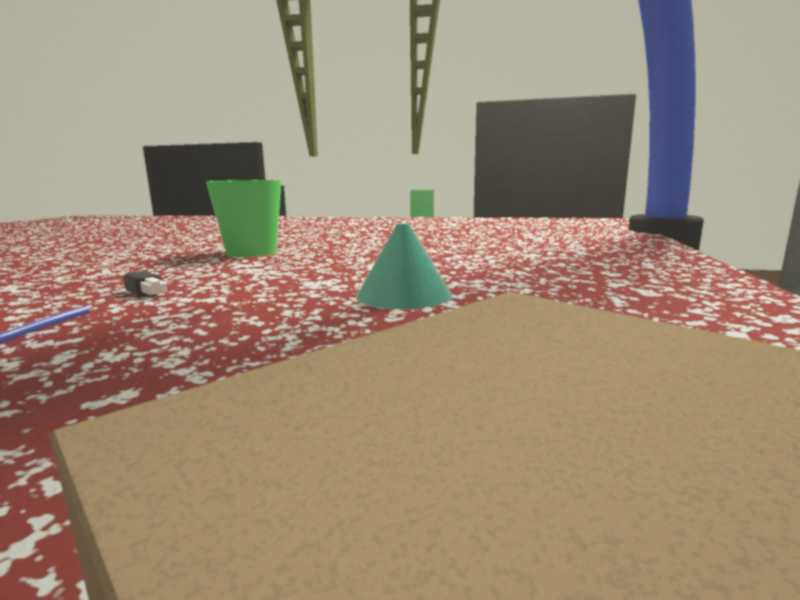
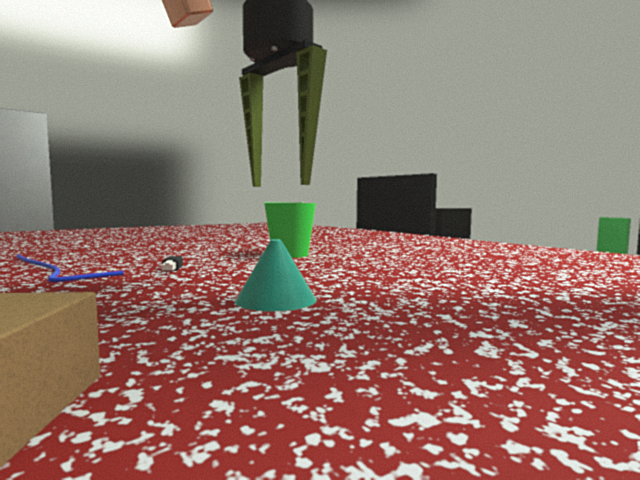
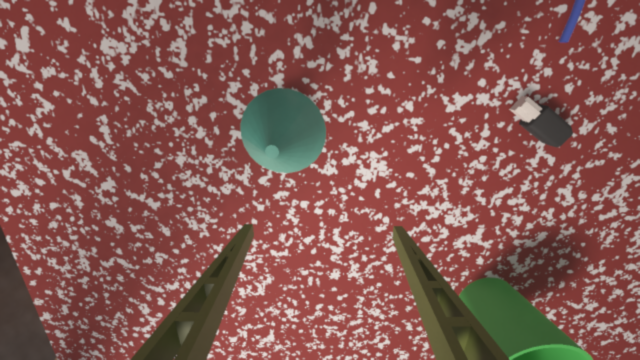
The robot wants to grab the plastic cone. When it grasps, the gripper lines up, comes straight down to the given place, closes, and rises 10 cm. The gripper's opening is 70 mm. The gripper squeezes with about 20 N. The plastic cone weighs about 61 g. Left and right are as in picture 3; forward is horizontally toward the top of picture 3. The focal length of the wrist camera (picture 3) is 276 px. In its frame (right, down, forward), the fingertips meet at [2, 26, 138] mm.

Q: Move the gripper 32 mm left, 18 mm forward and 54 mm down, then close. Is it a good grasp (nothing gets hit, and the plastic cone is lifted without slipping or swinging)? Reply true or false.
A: false

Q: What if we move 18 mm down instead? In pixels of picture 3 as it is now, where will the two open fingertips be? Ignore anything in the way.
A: [261, 211] and [385, 213]

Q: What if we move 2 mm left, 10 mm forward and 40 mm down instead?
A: [265, 180] and [377, 182]

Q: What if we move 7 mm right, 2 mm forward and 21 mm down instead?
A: [274, 205] and [397, 207]

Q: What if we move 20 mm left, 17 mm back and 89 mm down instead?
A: [257, 186] and [342, 187]

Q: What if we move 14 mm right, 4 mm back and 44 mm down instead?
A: [291, 197] and [398, 198]

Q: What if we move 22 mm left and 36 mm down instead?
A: [232, 197] and [344, 199]

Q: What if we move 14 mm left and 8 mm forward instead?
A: [223, 216] and [365, 218]

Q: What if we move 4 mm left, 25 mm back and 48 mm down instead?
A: [267, 221] and [367, 222]
